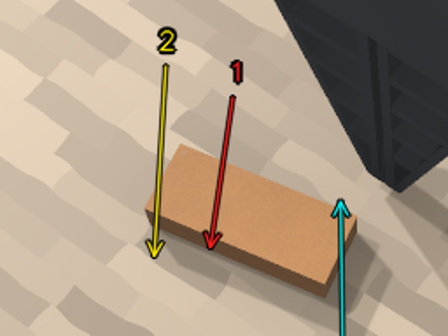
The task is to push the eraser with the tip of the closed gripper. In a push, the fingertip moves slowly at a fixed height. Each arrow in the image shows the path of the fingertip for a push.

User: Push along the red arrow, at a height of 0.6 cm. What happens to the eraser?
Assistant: It slides, and turns counterclockwise by about 45° (seen from above).
